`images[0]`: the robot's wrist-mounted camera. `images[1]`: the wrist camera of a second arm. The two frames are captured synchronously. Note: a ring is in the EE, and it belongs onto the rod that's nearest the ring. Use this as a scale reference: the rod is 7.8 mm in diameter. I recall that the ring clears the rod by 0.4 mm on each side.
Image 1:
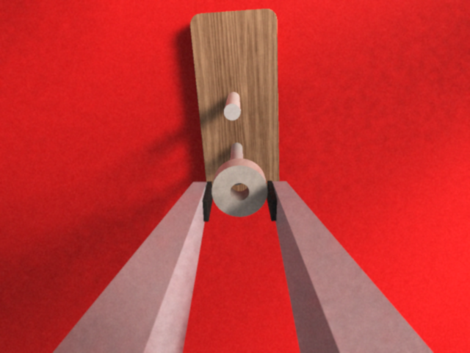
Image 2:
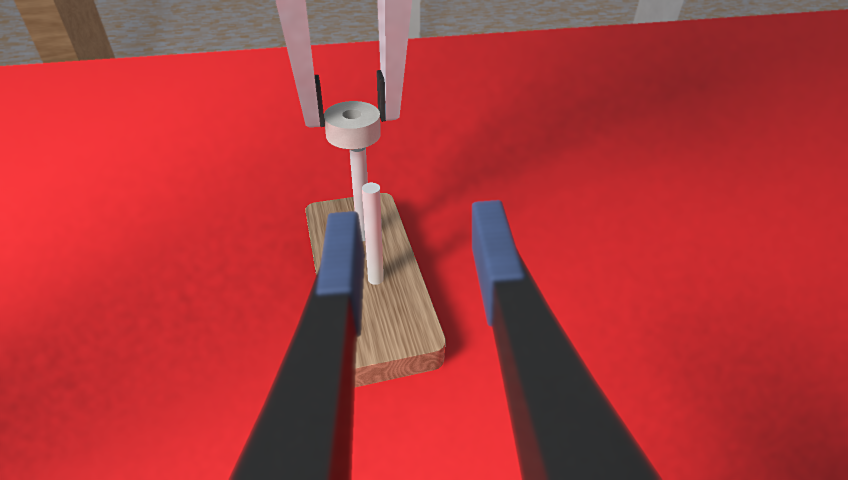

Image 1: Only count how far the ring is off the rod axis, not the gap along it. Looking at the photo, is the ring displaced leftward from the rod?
No
